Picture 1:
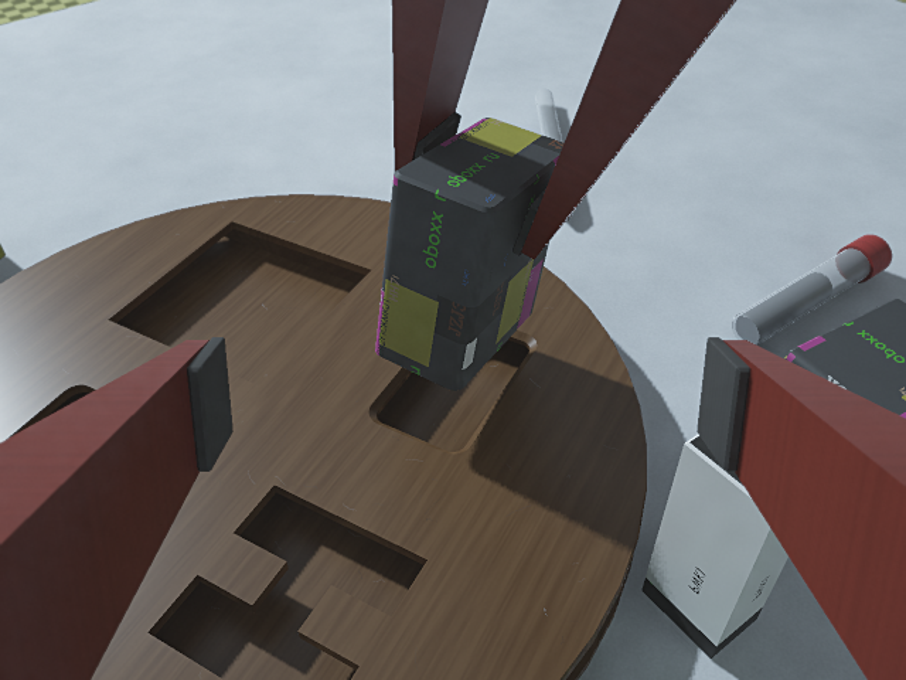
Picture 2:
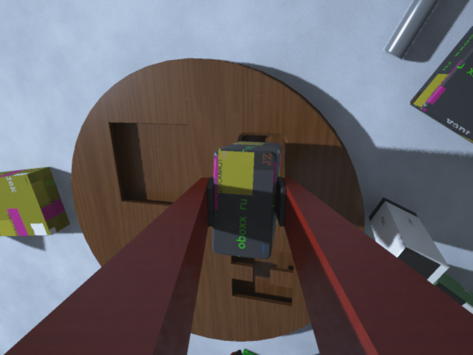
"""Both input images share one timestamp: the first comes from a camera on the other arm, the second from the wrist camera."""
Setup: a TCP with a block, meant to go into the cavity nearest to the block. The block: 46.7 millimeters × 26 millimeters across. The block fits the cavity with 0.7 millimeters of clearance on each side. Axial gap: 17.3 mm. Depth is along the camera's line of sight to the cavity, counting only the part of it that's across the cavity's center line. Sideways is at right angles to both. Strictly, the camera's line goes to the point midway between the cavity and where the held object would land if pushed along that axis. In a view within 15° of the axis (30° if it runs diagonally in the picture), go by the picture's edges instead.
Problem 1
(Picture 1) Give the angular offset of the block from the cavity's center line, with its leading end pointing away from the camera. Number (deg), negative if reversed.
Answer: -6
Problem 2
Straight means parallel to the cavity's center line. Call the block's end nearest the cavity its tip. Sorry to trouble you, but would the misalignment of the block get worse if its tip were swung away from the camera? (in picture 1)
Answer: No
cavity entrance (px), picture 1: x=456, y=376
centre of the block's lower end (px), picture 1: x=457, y=332
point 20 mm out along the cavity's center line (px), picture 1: x=455, y=325
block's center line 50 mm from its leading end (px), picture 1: x=487, y=165
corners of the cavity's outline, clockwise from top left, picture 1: x=454, y=312, x=534, y=341, x=458, y=451, x=371, y=414
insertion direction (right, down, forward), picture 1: [0.02, 0.73, 0.69]
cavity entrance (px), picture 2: x=262, y=173
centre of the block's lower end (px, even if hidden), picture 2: x=257, y=181
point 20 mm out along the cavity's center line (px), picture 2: x=255, y=184
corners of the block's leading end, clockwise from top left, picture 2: x=238, y=142, x=280, y=144, x=275, y=220, x=235, y=216
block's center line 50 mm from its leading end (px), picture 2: x=243, y=204
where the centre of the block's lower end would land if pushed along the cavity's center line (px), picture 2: x=262, y=172
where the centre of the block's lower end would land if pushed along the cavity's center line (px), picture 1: x=457, y=375
